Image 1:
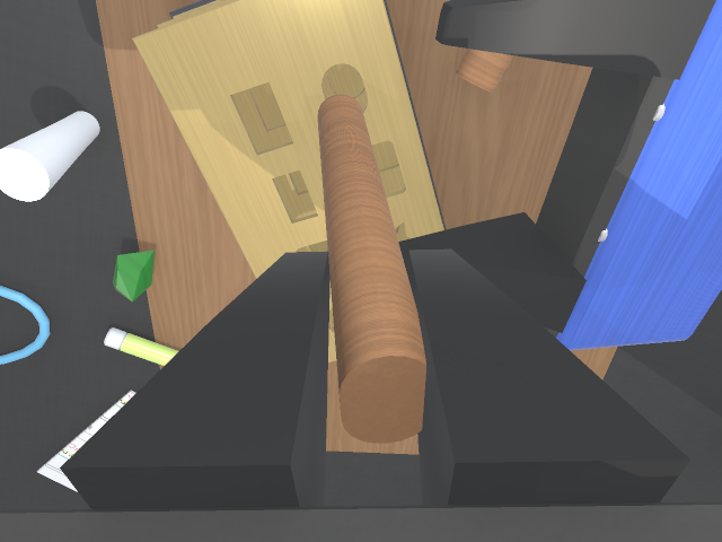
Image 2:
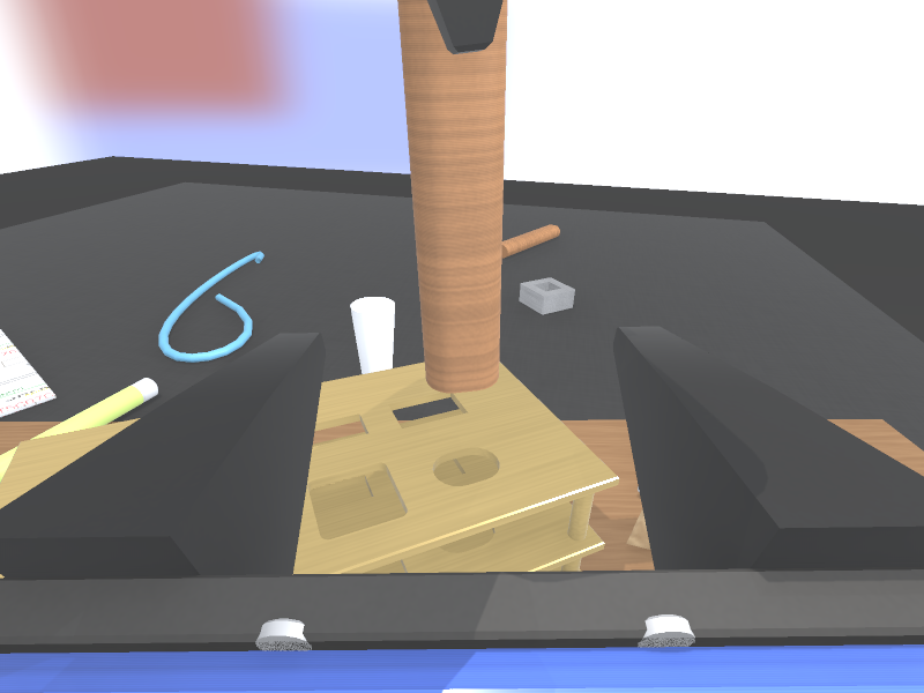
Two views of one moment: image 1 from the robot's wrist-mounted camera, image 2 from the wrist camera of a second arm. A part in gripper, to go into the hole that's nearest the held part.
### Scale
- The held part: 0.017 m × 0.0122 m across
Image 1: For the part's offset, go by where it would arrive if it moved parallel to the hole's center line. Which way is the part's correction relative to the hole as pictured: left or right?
Right
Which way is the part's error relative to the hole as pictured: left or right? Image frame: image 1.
Left
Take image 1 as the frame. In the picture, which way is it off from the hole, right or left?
left
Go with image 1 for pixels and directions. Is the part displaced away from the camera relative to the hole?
Yes
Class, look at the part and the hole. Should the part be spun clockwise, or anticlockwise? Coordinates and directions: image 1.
anticlockwise
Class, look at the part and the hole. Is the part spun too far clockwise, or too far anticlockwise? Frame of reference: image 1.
clockwise
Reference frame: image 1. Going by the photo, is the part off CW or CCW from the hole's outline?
It's off 16° CW.
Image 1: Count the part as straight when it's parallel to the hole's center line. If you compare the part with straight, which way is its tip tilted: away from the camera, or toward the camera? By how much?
Toward the camera, 3 degrees
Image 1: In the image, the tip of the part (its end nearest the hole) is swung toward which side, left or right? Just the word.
left
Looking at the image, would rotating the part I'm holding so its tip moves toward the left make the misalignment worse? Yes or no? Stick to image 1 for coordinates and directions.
Yes
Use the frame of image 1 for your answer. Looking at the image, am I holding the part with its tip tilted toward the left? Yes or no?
Yes
